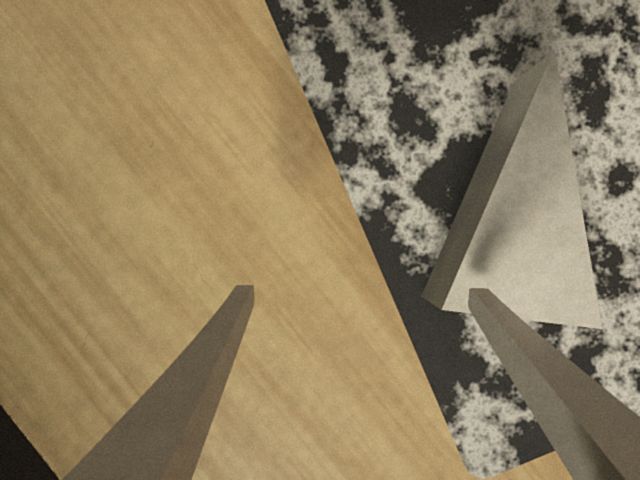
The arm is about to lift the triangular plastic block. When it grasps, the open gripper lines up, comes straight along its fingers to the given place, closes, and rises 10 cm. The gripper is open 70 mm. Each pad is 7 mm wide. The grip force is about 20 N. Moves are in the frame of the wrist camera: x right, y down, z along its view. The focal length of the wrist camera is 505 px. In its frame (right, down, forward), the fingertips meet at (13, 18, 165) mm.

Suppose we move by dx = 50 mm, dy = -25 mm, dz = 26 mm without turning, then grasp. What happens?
It's held firmly, and lifts cleanly.

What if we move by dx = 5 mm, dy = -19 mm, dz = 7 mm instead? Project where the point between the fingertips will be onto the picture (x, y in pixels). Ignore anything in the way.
(373, 237)

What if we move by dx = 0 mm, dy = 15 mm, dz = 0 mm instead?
(360, 340)
